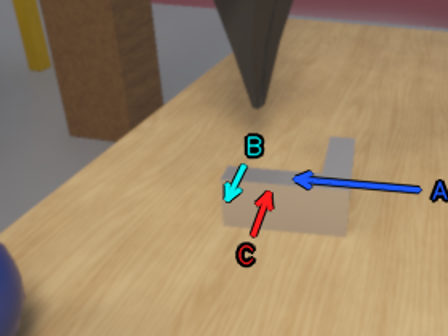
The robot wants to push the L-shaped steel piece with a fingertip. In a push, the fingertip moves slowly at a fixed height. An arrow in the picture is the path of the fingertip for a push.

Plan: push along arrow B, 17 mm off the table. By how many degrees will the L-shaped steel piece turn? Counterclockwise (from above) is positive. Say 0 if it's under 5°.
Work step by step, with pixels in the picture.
The push goes from (243, 166) to (227, 198).
In the picture, it goes mostly down.
The center of mass is at (309, 190).
The push's line passes left of the center of mass.
Pushing down, left of the center of mass, turns it counterclockwise.
Answer: 19
